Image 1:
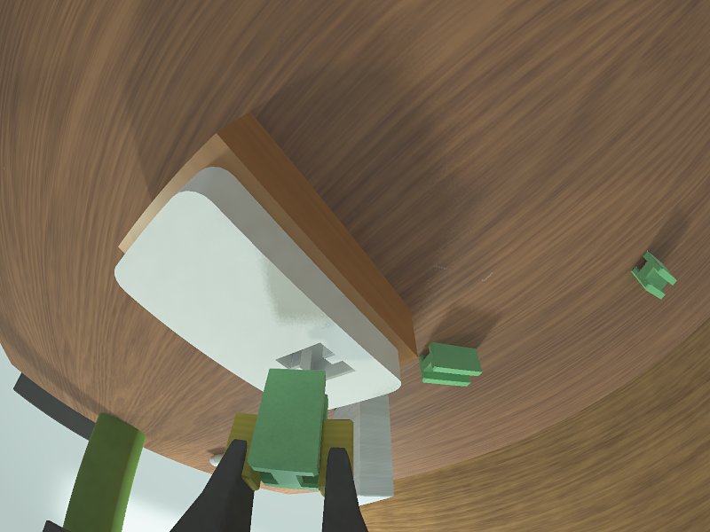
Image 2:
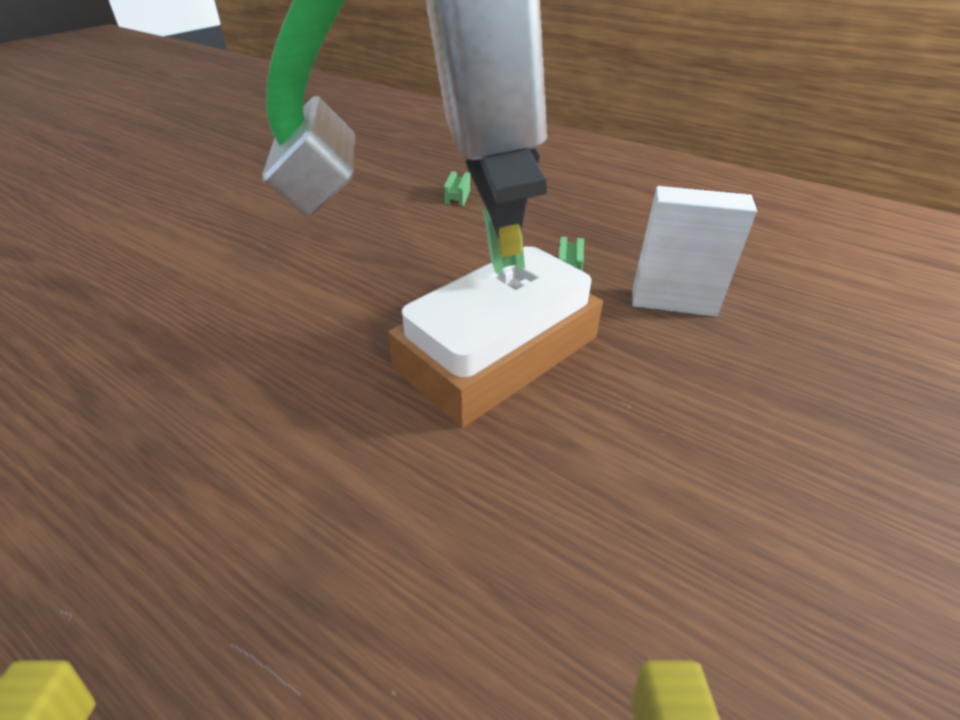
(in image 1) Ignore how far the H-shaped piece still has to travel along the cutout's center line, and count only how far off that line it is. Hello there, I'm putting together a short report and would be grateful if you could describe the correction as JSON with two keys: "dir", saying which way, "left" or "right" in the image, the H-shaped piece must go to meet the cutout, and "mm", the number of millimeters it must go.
{"dir": "right", "mm": 4}
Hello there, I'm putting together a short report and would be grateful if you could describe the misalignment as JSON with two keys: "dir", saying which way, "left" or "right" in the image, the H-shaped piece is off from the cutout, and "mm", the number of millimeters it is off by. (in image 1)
{"dir": "left", "mm": 4}
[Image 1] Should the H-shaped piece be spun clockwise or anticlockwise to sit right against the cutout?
anticlockwise
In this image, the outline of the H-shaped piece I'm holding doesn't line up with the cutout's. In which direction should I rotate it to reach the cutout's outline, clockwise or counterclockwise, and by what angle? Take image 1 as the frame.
Counterclockwise, 34°.
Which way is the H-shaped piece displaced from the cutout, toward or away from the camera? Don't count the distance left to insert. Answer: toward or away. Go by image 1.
toward
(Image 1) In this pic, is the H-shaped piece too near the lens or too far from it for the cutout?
Too near
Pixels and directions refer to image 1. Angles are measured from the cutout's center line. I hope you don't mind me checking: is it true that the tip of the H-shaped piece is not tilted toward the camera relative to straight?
Yes
